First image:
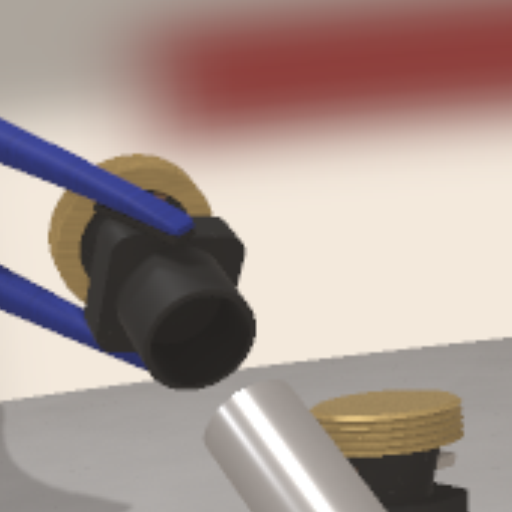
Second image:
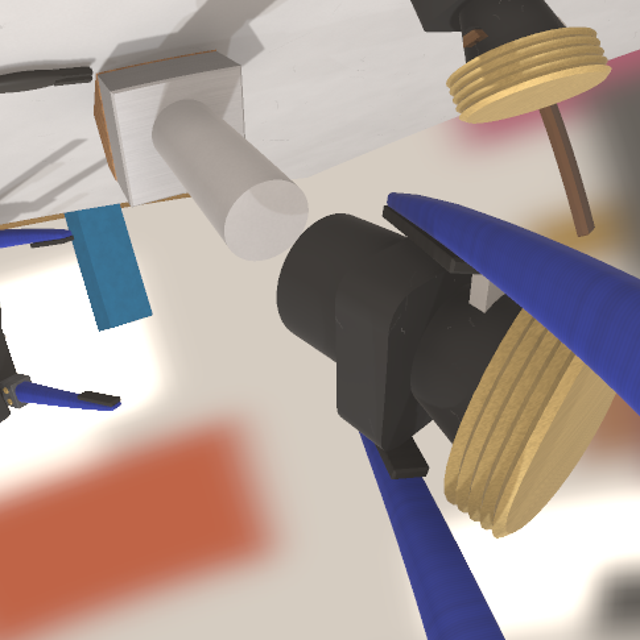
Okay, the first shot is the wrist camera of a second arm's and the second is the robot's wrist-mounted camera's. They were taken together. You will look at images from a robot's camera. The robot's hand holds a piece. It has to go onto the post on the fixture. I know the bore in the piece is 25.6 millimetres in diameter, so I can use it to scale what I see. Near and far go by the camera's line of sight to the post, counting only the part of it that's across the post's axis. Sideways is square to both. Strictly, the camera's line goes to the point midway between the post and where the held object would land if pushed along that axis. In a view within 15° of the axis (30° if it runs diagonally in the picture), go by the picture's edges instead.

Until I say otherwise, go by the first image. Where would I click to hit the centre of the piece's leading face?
(200, 341)
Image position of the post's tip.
(249, 417)
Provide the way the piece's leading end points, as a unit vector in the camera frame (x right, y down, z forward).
[0.39, 0.64, -0.67]
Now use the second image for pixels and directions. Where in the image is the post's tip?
(267, 221)
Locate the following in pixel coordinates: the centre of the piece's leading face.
(327, 276)
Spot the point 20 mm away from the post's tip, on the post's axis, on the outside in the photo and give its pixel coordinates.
(306, 265)
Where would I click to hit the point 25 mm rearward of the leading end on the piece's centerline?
(414, 323)
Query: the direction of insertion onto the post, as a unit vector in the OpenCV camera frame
[-0.33, -0.61, 0.72]
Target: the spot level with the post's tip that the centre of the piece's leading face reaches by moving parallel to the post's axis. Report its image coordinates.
(275, 218)
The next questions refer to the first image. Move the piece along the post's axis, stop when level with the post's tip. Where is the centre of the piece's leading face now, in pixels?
(256, 416)
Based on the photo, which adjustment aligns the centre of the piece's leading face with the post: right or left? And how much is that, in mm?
1.4 mm left
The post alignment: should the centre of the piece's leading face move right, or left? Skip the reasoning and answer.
Left
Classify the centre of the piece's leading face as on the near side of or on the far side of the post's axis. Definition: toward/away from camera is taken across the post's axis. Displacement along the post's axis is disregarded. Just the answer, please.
Far side
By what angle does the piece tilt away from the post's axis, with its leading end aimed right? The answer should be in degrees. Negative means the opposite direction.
-2
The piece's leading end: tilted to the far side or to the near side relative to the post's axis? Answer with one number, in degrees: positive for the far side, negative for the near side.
-16
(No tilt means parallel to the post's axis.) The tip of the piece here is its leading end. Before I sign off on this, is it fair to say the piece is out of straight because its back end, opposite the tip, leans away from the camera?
Yes
